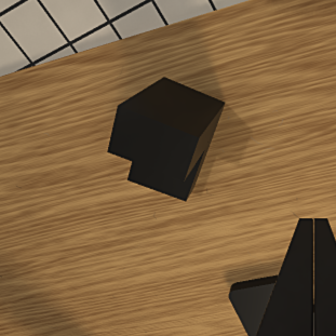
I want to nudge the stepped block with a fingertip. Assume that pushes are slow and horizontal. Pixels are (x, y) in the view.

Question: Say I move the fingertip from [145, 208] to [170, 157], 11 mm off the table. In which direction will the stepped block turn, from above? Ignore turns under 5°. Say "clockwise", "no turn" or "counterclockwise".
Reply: no turn
